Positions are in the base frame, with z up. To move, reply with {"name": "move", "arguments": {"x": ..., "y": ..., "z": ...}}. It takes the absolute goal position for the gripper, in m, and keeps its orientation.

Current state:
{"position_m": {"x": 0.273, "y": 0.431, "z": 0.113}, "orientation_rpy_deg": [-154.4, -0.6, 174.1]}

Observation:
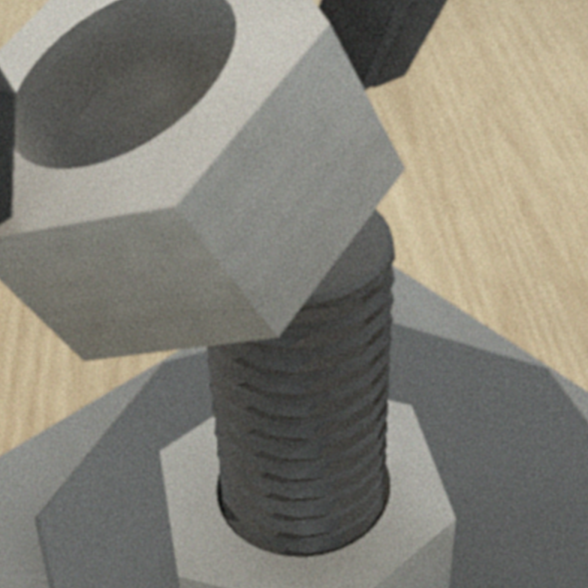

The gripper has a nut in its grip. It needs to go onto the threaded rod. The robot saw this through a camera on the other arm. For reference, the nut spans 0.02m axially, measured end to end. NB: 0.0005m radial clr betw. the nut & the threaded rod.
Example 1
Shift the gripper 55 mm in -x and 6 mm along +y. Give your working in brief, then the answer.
Now at {"x": 0.273, "y": 0.431, "z": 0.113}
Move by {"x": -0.055, "y": 0.006, "z": 0.000}
x: 0.273 - 0.055 = 0.218
y: 0.431 + 0.006 = 0.437
z: 0.113 + 0.000 = 0.113
=> {"name": "move", "arguments": {"x": 0.218, "y": 0.437, "z": 0.113}}
